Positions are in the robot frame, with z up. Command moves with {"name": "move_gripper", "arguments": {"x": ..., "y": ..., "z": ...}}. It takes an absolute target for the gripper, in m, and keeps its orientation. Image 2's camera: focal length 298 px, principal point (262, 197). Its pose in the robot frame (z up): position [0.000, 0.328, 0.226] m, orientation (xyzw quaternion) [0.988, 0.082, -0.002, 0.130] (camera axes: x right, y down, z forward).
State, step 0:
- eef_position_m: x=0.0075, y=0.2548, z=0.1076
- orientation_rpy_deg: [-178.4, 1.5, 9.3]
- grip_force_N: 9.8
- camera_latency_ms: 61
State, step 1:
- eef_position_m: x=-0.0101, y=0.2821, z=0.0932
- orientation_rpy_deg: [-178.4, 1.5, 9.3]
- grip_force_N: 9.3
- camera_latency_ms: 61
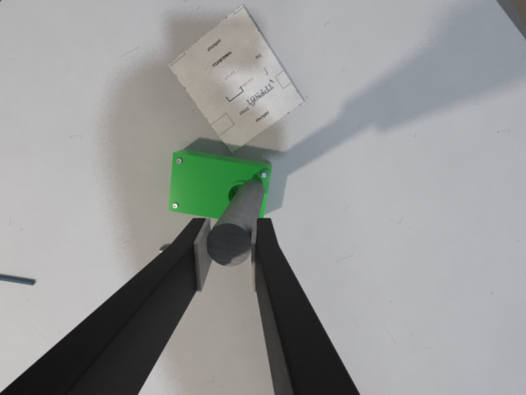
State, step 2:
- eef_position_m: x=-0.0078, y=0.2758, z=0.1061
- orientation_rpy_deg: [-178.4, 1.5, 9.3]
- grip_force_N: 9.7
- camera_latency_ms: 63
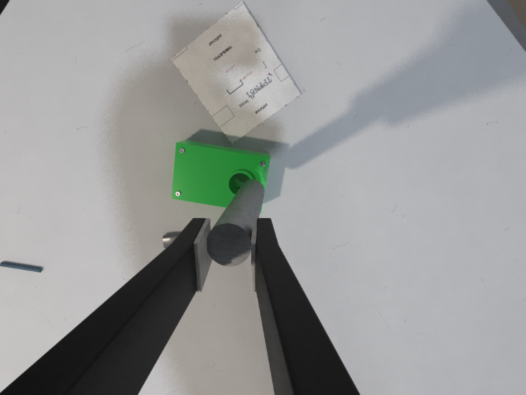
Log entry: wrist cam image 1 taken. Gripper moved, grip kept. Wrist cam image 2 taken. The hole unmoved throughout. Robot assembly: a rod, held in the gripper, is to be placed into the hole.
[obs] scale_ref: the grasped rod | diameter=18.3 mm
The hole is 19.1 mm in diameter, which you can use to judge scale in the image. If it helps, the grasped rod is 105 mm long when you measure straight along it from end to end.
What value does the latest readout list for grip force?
9.7 N
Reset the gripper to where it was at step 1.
{"name": "move_gripper", "arguments": {"x": -0.0101, "y": 0.2821, "z": 0.0932}}
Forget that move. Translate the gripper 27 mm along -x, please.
{"name": "move_gripper", "arguments": {"x": -0.0348, "y": 0.2758, "z": 0.1061}}
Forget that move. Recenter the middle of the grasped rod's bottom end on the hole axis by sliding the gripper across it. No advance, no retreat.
{"name": "move_gripper", "arguments": {"x": -0.0189, "y": 0.2740, "z": 0.1061}}
